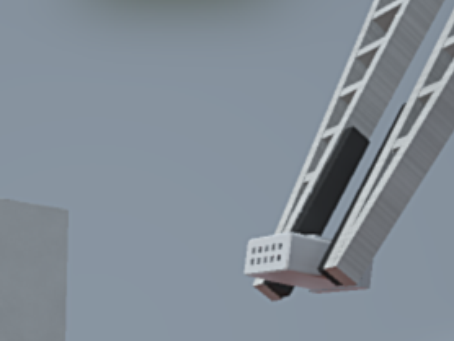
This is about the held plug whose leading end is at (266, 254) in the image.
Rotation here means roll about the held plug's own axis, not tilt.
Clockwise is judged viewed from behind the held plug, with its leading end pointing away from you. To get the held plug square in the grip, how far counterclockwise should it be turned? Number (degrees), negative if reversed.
-4
